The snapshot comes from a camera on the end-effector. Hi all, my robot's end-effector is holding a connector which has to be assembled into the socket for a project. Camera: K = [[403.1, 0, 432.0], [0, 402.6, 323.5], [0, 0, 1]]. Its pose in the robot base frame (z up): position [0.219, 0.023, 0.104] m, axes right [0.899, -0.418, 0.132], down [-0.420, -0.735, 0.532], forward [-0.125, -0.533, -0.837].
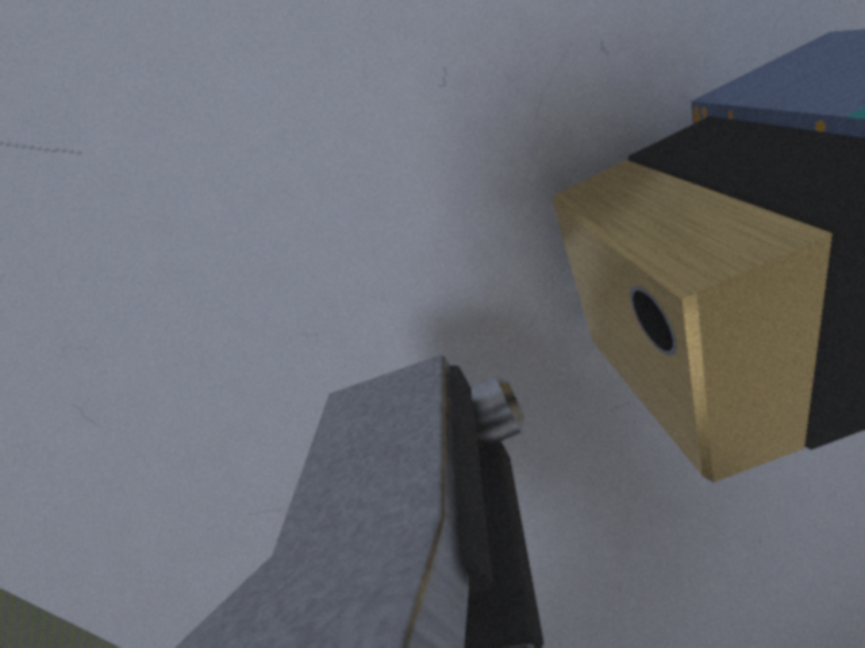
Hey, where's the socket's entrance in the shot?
x=651, y=320

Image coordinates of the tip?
x=517, y=400

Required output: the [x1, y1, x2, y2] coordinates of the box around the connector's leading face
[507, 380, 526, 420]

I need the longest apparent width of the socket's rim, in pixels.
69 px

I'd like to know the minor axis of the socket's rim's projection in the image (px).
24 px

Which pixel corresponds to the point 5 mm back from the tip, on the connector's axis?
x=493, y=410

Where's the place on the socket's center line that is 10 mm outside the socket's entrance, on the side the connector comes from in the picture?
x=599, y=343

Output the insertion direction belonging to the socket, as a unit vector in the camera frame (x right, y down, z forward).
[0.90, -0.42, -0.12]

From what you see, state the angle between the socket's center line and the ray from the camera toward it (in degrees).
71 degrees

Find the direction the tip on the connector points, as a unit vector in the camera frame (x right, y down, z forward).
[0.90, -0.42, -0.12]

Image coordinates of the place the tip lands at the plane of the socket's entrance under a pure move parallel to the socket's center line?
x=657, y=340

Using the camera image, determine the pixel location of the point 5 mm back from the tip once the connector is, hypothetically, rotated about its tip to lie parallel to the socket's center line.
x=493, y=410

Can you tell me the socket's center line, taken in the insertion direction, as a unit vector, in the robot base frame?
[1.00, 0.00, 0.00]

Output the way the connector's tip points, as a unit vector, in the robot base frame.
[1.00, 0.00, 0.00]

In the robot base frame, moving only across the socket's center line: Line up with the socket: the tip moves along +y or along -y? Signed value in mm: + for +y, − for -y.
+4

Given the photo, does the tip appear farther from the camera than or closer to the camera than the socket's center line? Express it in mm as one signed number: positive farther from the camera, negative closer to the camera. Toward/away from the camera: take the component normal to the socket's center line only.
+3
